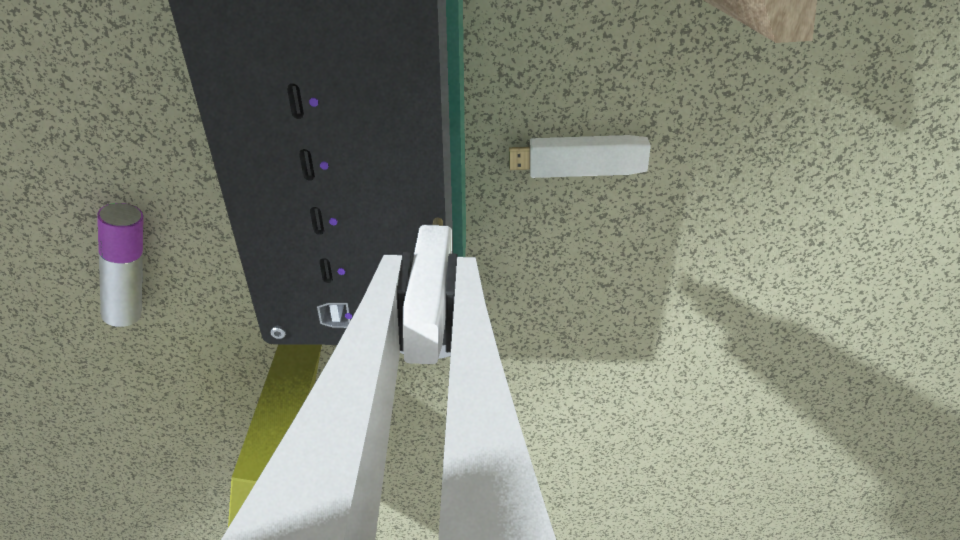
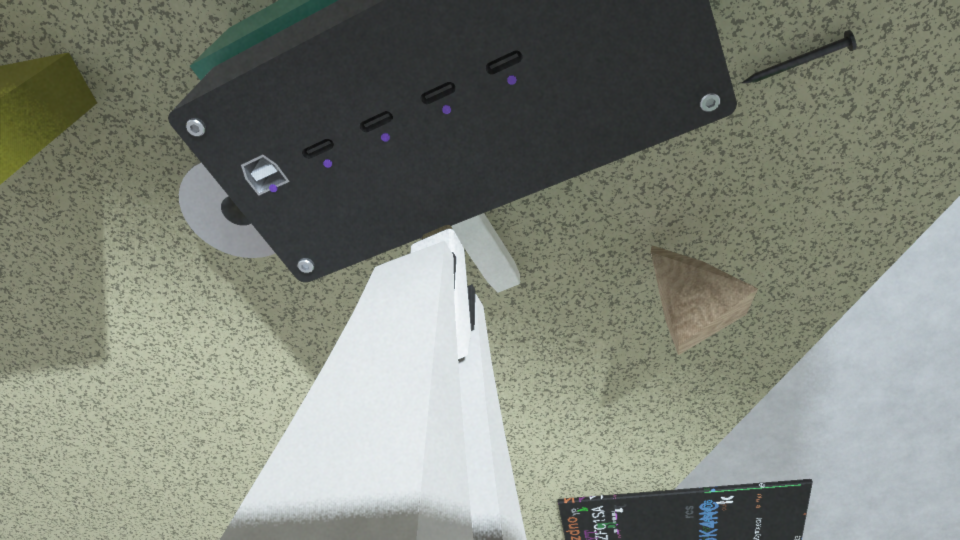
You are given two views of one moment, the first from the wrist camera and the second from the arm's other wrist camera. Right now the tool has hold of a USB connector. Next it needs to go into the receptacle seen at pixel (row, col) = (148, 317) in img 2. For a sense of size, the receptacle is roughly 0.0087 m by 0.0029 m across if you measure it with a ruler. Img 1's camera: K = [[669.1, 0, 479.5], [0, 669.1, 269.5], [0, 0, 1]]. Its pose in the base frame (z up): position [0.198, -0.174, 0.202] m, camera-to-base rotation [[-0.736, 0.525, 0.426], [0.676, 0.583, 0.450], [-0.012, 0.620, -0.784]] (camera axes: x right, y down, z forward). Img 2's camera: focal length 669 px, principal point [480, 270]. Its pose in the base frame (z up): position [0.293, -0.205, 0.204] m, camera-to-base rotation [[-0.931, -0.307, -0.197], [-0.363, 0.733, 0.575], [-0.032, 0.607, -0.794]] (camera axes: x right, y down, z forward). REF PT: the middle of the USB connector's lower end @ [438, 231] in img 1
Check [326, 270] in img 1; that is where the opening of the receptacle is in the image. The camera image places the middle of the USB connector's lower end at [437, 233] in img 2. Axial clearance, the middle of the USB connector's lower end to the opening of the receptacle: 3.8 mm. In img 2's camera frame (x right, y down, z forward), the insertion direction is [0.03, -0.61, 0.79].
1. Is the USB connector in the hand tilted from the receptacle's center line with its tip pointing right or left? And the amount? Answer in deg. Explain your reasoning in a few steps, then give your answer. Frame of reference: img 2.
Tip at [437, 233]
10 mm back along its center line: [437, 254]
If it were straight, that would be at [433, 256]
The difference has a component of 3.0 px right
At about 4.13 px/mm, that's 3.0 / 4.13 = 0.7 mm
Its tail end leans asin(0.7 / 10) = 4° that way, so its tip points left
Answer: left, 4°

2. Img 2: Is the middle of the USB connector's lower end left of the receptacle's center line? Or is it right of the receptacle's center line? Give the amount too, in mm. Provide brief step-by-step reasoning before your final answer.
Tip at [437, 233], receptacle at [317, 148]
Gap along the axis ≈ 3.8 mm
Pushed straight in, it lands at [438, 224]
Its miss has a component of 136.8 px right
Scale that way ≈ 4.08 px/mm
Offset = 136.8 / 4.08 = 33.5 mm
Answer: right, 33.5 mm

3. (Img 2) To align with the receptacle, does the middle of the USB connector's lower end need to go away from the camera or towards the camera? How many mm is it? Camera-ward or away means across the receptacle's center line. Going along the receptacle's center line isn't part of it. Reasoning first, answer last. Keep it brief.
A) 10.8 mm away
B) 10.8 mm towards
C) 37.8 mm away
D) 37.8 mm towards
Img 2: tip at [437, 233], receptacle at [317, 148]
Img 1: tip at [438, 231], receptacle at [326, 270]
Let g be the gap along the axis, d the offset away from img 2's camera, and s the offset to the right in img 2
s ≈ 33.6 mm
In img 2 it looks 5.4 mm out along the axis: 0.51 g + 0.84 d - 0.17 s = 5.4
In img 1 it looks 23.6 mm across the axis (right is positive): 0.91 d + 0.41 s = 23.6
Solving: g = 4.0 mm, d = 10.8 mm
Answer: B
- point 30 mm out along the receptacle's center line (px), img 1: [301, 349]
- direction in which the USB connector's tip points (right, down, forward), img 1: [0.02, -0.53, 0.85]
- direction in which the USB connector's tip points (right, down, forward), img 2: [-0.06, -0.56, 0.83]
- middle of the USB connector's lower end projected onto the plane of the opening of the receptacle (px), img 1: [439, 223]

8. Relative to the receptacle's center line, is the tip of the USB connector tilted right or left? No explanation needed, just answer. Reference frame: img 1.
right
